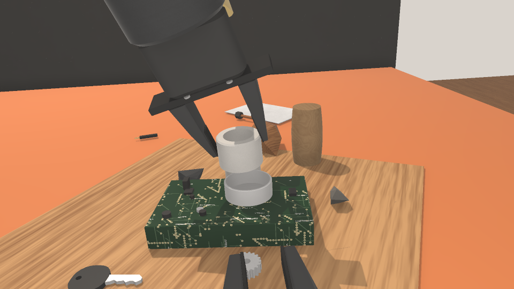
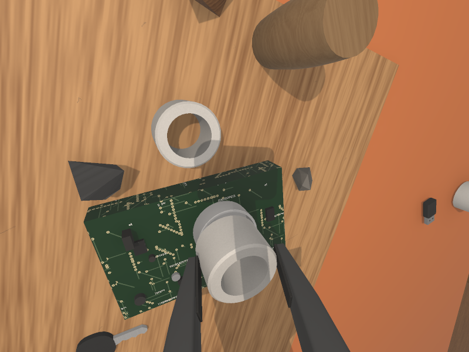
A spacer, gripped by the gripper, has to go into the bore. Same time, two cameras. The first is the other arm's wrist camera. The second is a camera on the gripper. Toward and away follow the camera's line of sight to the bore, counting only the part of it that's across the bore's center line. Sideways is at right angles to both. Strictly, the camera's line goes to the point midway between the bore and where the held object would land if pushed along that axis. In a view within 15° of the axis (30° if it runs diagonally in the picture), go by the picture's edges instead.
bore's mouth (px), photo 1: (247, 179)
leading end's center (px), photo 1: (241, 161)
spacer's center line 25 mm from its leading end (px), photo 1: (238, 135)
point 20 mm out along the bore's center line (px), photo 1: (246, 158)
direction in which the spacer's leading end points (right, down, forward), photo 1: [0.09, 0.89, 0.44]
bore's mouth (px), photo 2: (229, 238)
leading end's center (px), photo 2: (227, 243)
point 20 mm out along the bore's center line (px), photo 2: (241, 256)
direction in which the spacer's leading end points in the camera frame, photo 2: [-0.36, -0.41, 0.84]
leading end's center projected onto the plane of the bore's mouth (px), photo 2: (219, 231)
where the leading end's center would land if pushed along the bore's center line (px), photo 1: (242, 175)

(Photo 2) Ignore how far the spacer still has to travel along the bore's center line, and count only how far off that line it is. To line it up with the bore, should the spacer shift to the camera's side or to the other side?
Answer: the other side

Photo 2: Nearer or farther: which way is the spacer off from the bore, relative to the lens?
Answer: Nearer

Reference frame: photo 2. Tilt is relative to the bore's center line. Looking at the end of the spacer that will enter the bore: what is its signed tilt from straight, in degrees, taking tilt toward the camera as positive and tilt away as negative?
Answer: 5°

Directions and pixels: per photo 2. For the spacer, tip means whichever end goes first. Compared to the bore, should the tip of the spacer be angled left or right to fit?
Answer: Left.

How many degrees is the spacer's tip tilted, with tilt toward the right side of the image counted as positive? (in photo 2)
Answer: 3°

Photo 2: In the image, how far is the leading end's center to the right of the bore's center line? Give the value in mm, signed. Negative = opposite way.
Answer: -2.4

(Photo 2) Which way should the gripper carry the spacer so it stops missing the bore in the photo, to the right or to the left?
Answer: It should carry it to the right.
